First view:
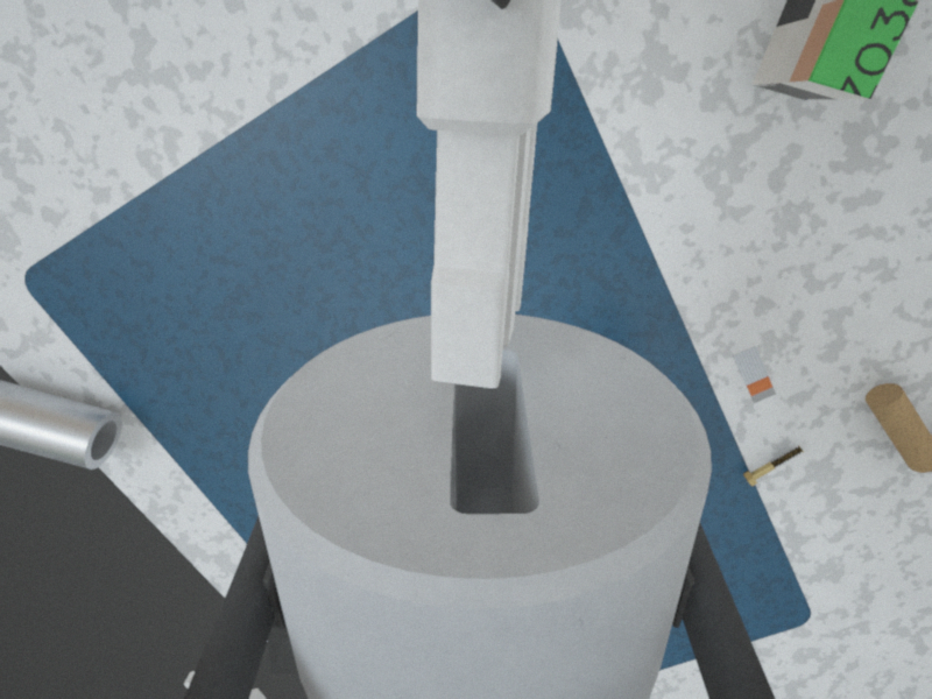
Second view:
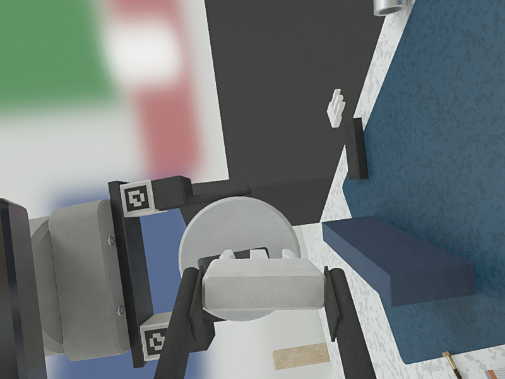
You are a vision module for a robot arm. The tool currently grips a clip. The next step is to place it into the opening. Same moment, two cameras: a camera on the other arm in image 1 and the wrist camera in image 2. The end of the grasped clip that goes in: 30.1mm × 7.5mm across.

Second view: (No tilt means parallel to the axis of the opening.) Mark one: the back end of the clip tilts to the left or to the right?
right

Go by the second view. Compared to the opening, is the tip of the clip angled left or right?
Left.

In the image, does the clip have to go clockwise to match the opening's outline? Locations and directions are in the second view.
No.

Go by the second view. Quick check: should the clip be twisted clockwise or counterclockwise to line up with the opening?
counterclockwise

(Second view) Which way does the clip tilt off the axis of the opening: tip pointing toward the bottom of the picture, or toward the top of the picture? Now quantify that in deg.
2° up

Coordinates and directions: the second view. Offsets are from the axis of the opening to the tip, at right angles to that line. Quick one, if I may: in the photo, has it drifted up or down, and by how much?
Up, 2.6 mm

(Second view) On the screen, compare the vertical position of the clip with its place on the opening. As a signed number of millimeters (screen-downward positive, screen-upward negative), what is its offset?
-2.6 mm

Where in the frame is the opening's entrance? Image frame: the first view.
(489, 415)

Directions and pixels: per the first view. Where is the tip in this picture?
(482, 336)

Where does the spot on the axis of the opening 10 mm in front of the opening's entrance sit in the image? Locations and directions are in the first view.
(491, 342)

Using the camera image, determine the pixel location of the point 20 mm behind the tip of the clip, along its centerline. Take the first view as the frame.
(492, 180)

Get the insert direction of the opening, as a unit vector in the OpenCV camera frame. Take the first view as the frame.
[0.00, 0.87, 0.49]

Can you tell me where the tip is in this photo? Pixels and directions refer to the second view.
(257, 258)

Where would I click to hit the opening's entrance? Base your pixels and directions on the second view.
(233, 262)

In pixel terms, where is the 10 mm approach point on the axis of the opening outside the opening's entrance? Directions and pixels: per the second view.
(230, 266)

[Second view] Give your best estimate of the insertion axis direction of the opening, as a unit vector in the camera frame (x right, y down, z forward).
[0.05, 0.07, 1.00]

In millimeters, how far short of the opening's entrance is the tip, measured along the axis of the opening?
4.8 mm

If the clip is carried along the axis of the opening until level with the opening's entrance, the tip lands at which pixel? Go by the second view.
(258, 256)

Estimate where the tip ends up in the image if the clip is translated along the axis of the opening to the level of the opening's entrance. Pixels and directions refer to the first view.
(482, 367)

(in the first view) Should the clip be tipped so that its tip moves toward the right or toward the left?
Its tip should move toward the right.
